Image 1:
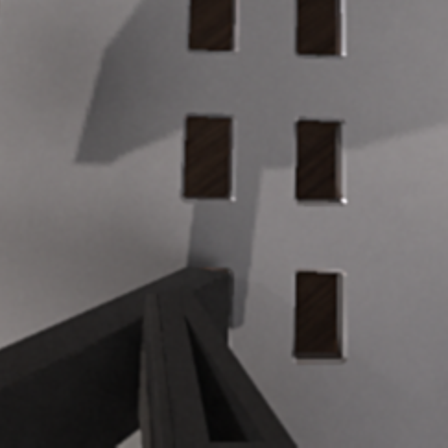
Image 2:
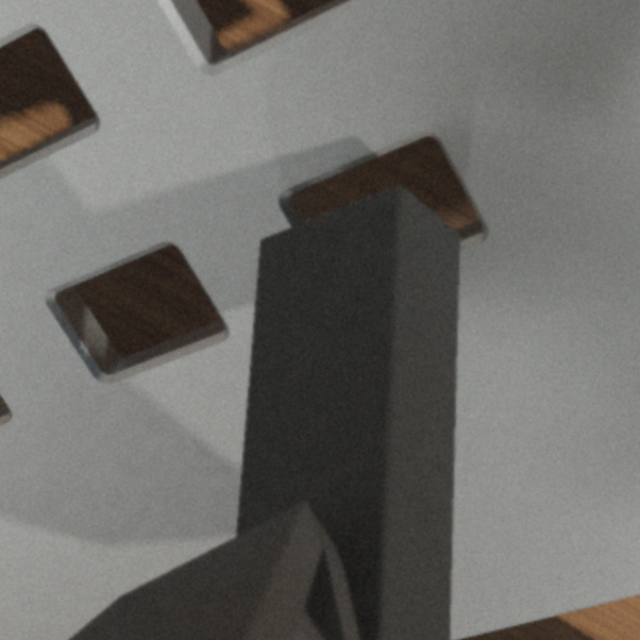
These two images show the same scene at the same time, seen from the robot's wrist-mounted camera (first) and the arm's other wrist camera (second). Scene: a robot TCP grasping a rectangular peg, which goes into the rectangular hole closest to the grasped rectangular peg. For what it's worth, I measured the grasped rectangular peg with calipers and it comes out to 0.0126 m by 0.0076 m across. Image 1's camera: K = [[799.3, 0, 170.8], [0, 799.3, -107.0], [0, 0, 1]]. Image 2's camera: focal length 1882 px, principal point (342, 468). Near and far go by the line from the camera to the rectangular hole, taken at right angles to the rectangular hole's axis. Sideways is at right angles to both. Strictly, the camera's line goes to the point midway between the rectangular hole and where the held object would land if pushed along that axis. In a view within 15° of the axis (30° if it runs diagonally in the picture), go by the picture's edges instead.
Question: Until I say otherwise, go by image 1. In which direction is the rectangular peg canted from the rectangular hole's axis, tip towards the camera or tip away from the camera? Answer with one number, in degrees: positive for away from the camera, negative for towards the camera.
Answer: 20

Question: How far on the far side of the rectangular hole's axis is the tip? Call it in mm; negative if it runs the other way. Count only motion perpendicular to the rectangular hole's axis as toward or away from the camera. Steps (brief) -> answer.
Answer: Image 1: tip at (206, 312), rectangular hole at (204, 315)
Image 2: tip at (359, 235), rectangular hole at (381, 216)
Let g be the gap along the axis, d the offset away from image 1's camera, and s the offset to the right in image 1
s ≈ 0.5 mm
In image 1 it looks -0.2 mm out along the axis: 0.32 g + 0.95 d - 0.01 s = -0.2
In image 2 it looks 2.0 mm out along the axis: 0.55 g - 0.84 d + 0.07 s = 2.0
Solving: g = 2.2 mm, d = -0.9 mm
Answer: -0.9

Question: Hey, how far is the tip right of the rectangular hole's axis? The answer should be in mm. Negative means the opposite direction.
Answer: 0.5
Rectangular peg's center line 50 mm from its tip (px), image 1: (15, 426)
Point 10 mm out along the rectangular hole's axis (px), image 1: (215, 337)
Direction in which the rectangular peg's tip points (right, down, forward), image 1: [0.43, 0.23, 0.88]
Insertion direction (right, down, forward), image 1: [-0.12, 0.20, 0.97]
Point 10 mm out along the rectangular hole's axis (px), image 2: (333, 281)
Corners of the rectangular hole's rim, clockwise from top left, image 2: (282, 199), (430, 136), (484, 234), (336, 291)
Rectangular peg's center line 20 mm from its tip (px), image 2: (346, 487)
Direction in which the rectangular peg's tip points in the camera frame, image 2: [0.05, -0.89, 0.45]
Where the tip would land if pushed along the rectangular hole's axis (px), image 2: (369, 221)
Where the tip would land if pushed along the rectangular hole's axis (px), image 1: (204, 308)

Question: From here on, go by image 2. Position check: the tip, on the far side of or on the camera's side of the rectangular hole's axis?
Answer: Far side

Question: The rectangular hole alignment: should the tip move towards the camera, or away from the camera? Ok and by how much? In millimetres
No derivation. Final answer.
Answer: Towards, 1.0 mm

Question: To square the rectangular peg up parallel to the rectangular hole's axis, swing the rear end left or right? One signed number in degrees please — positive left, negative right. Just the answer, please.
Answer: 28
